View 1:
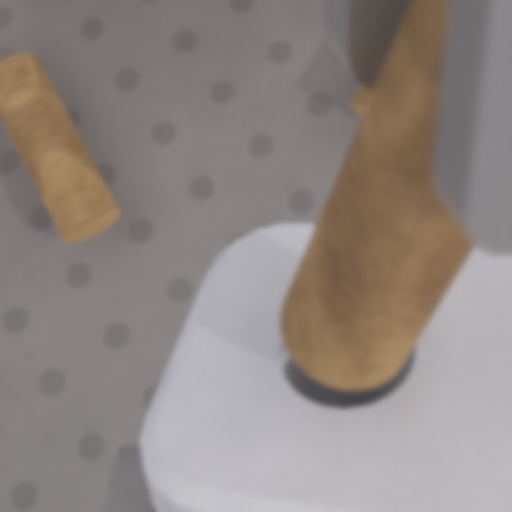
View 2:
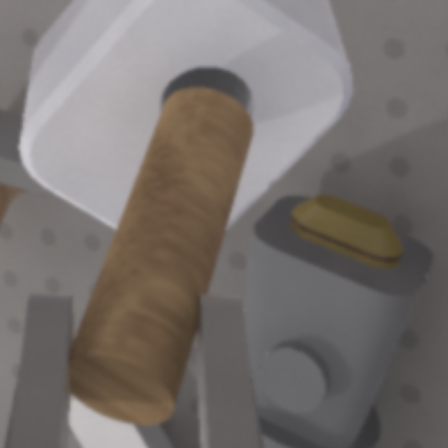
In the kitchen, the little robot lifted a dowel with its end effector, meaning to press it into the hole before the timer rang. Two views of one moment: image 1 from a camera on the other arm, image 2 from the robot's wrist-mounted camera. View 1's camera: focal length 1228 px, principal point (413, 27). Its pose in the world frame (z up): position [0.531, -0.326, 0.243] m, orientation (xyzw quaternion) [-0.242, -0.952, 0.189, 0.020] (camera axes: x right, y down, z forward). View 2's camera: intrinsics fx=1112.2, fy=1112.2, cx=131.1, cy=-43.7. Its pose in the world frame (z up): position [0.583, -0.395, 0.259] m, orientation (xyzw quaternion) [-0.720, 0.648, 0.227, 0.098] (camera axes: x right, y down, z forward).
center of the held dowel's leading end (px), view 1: (346, 326)
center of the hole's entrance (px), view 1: (348, 350)
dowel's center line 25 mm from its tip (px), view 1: (429, 164)
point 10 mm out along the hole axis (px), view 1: (341, 275)
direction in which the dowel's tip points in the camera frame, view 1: [-0.29, 0.65, 0.70]
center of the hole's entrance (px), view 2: (206, 106)
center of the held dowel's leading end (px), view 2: (207, 121)
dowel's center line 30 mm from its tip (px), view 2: (141, 319)
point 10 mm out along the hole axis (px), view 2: (211, 152)
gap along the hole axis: 3.5 mm
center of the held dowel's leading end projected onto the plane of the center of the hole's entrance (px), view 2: (206, 106)
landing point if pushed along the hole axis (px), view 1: (348, 351)

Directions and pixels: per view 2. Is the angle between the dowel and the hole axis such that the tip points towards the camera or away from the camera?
towards

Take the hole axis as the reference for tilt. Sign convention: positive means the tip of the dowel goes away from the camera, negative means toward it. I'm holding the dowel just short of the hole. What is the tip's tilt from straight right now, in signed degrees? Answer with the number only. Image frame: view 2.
-10

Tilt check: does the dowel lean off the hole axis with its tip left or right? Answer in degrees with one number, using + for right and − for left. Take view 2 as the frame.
+18

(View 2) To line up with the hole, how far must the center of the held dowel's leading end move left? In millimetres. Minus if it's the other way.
0.0
